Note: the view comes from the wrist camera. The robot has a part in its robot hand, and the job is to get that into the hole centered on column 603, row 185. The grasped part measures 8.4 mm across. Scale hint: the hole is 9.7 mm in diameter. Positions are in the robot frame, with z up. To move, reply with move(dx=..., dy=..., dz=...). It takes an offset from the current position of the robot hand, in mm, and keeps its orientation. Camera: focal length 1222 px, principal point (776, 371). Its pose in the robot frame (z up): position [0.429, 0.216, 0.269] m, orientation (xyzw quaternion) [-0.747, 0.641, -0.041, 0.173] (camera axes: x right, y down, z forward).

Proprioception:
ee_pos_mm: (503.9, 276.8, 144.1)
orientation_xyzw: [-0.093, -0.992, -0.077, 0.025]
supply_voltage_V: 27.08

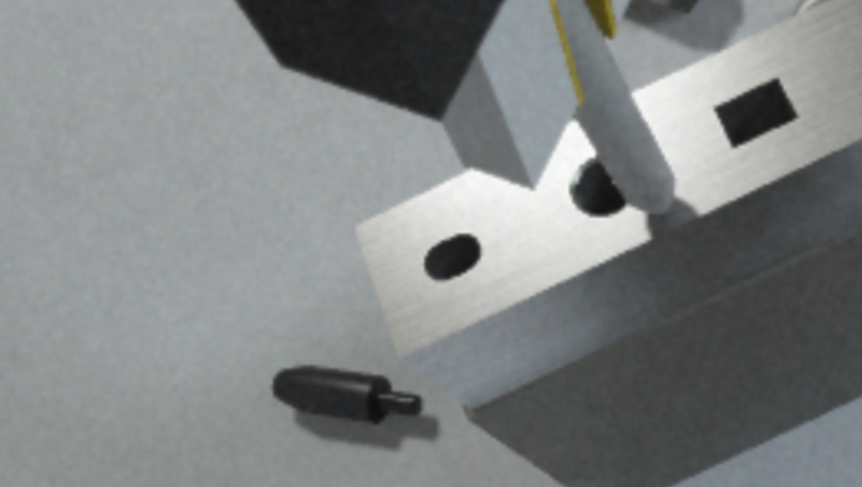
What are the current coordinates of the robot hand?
(503.9, 276.8, 144.1)

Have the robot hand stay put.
move(dx=0.0, dy=0.0, dz=0.0)

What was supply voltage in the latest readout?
27.08 V
